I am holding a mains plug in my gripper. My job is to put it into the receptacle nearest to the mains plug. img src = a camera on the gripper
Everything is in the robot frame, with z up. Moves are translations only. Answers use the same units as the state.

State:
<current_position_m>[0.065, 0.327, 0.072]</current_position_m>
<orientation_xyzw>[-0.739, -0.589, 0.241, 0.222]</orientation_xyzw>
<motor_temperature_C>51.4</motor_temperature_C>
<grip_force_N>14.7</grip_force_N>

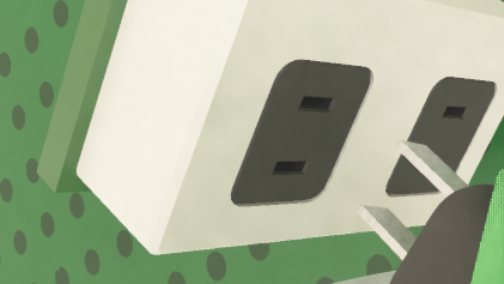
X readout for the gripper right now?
0.065 m
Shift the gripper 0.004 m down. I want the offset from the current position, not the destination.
[0.000, 0.000, -0.004]
